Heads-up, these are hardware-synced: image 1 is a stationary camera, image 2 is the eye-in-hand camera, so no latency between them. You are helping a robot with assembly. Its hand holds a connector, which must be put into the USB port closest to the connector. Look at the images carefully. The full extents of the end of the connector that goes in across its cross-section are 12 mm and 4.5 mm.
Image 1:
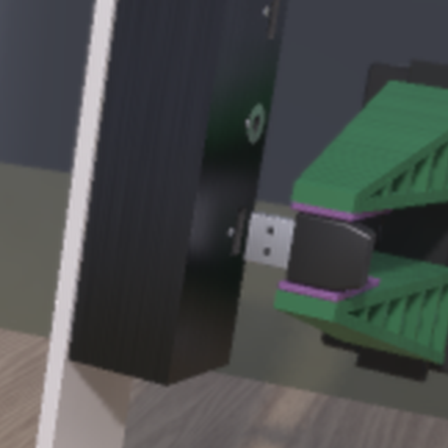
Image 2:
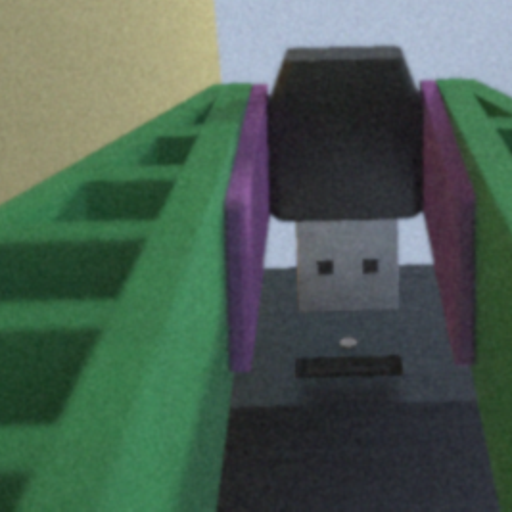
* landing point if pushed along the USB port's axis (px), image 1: (230, 231)

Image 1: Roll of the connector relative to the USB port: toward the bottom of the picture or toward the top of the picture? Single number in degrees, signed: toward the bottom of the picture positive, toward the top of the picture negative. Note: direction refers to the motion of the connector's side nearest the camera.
0
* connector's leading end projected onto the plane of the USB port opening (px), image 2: (348, 346)
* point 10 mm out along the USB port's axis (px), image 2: (347, 283)

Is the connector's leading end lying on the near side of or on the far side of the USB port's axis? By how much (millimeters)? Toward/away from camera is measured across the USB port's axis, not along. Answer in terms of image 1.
5 mm to the near side

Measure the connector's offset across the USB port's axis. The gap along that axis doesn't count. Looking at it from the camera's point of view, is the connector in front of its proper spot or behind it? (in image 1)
front
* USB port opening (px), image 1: (238, 230)
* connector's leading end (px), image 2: (348, 303)
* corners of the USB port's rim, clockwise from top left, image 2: (295, 357), (401, 354), (403, 375), (294, 378)
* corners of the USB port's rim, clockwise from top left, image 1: (238, 207), (246, 206), (238, 254), (230, 255)

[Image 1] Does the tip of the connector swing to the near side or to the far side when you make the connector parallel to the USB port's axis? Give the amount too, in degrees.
3 degrees to the far side

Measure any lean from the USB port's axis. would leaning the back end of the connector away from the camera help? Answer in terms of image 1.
no
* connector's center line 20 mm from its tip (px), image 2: (345, 143)
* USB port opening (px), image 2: (348, 366)
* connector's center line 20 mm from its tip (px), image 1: (325, 251)
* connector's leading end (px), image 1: (250, 235)
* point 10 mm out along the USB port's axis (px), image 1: (274, 238)

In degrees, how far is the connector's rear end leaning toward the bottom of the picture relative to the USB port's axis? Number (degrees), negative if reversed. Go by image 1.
0
